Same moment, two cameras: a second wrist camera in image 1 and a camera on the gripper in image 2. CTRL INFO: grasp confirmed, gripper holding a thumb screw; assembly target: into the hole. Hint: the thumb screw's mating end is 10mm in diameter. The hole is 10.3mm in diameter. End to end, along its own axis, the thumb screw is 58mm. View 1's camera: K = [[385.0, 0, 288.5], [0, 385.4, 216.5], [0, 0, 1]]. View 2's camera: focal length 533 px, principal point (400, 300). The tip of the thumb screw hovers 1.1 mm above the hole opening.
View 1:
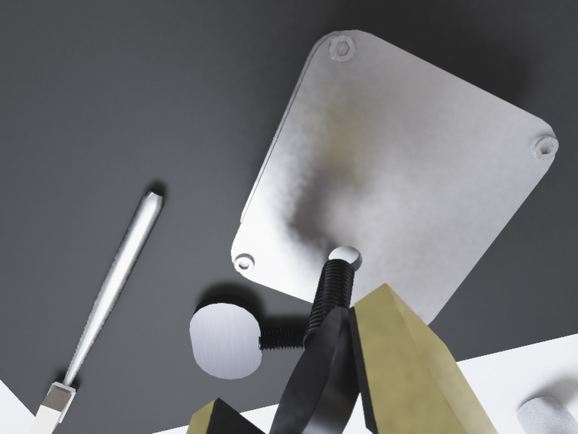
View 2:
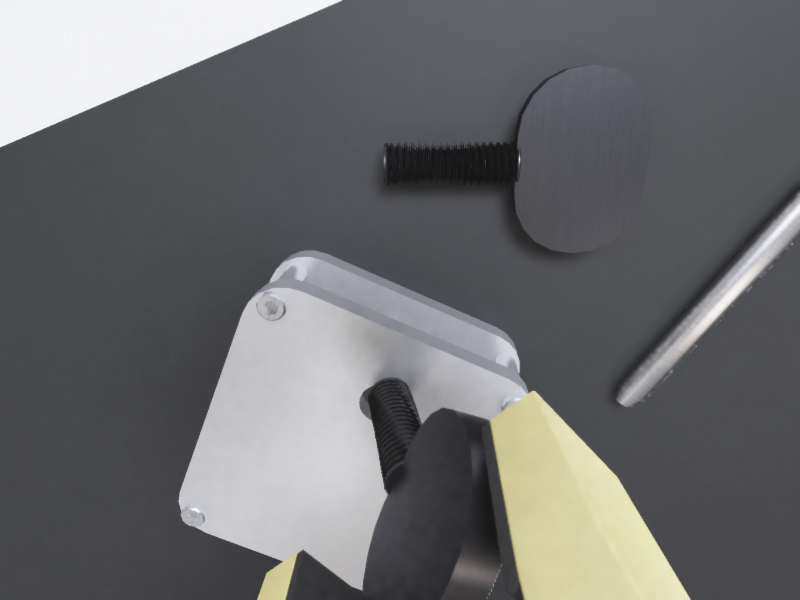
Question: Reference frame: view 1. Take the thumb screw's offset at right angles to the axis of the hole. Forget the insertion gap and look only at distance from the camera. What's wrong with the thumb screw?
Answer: Too far from the camera.

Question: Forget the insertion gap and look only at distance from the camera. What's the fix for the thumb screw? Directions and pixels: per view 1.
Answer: Move it toward the camera.

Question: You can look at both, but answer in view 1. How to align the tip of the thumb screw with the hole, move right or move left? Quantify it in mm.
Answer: 3 mm right

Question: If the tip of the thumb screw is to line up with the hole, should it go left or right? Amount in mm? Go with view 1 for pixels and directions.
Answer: 3 mm right

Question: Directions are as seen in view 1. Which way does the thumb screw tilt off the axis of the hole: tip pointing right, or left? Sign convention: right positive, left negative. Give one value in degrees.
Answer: 12.7
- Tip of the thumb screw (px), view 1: (338, 271)
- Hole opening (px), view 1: (345, 260)
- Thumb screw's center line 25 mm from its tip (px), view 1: (326, 330)
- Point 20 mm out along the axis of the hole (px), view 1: (353, 302)
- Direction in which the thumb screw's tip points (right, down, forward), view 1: [0.23, -0.47, 0.85]
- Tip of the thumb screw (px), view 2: (389, 396)
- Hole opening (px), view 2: (381, 404)
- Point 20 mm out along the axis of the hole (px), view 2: (371, 461)
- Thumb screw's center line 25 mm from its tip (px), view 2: (407, 464)
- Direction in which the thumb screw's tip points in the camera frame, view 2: [-0.15, -0.33, 0.93]
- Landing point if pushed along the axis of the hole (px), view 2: (390, 393)
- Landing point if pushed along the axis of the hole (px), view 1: (338, 269)
